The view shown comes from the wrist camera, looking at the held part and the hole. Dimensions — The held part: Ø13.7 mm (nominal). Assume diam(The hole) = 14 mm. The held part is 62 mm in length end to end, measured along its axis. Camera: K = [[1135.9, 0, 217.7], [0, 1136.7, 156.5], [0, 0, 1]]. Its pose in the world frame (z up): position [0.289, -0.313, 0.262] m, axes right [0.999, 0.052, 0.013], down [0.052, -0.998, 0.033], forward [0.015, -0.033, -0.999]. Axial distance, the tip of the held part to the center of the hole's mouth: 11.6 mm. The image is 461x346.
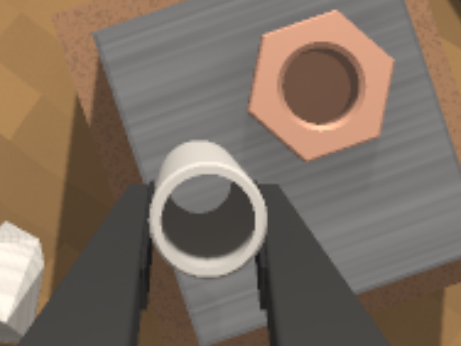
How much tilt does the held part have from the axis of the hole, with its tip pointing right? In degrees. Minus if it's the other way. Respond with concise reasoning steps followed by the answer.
Tip at (199, 181)
50 mm back along its center line: (205, 211)
If it were straight, that would be at (197, 202)
The difference has a component of 8.3 px right
At about 7.96 px/mm, that's 8.3 / 7.96 = 1.0 mm
Its rear end leans asin(1.0 / 50) = 1° that way, so its tip points left
So: -1
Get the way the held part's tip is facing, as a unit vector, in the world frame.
[-0.02, 0.02, -1.00]
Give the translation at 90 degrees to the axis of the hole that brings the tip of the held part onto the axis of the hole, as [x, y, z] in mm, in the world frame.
[21.1, 17.5, 0.0]
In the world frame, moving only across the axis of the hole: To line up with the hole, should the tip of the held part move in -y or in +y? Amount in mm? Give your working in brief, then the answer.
Move right ≈ 22.0 mm, along [1.00, 0.05, 0.00]
Move down in the image ≈ -16.4 mm, along [0.05, -1.00, 0.00]
y: 22.0 × 0.05 + -16.4 × -1.0 = 17.5 mm
So: +y, 17.5 mm
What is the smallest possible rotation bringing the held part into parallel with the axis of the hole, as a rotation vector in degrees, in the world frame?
[-1, -1, 0]
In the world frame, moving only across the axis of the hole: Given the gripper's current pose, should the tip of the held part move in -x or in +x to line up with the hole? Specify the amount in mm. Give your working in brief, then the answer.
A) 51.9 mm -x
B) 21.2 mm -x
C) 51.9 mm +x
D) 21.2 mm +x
Move right ≈ 22.0 mm, along [1.00, 0.05, 0.00]
Move down in the image ≈ -16.4 mm, along [0.05, -1.00, 0.00]
x: 22.0 × 1.0 + -16.4 × 0.05 = 21.2 mm
So: D
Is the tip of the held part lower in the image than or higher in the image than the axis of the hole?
lower
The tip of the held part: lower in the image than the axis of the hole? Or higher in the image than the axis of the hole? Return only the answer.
lower
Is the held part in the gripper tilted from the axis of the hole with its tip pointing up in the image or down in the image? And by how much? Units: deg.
up, 1°
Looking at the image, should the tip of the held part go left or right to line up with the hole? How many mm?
right, 22.0 mm
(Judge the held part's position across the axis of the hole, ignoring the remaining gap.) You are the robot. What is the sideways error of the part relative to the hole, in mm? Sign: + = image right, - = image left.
-22.0 mm
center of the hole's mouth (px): (321, 86)
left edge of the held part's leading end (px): (158, 181)
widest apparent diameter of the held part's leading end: 81 px
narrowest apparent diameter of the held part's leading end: 80 px
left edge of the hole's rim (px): (282, 86)
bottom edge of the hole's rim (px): (321, 125)
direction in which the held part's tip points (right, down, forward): [-0.03, -0.05, 1.00]
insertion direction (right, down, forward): [-0.01, -0.03, 1.00]
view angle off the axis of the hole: 6°
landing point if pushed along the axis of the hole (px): (199, 177)
